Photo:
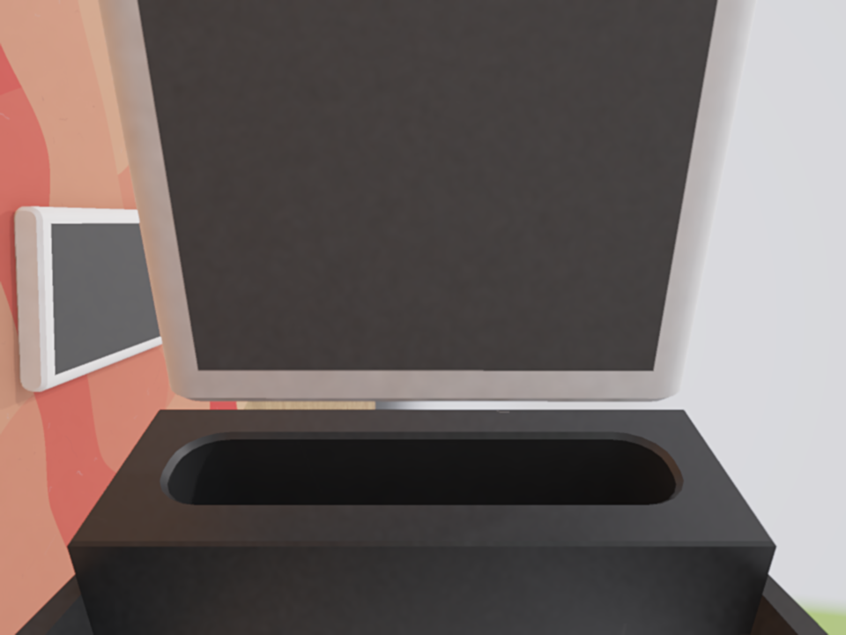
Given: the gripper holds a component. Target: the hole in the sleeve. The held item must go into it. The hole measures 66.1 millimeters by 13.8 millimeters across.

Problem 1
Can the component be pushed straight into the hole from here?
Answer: Yes. It's lined up and straight, so push it straight in.
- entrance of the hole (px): [421, 465]
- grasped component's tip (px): [425, 386]
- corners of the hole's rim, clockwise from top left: [190, 434], [653, 434], [690, 501], [152, 501]
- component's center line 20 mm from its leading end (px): [426, 231]
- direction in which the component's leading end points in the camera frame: [0.00, 0.91, 0.42]
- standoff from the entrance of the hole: 12 mm
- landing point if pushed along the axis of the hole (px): [425, 463]
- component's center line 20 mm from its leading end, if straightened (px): [425, 231]
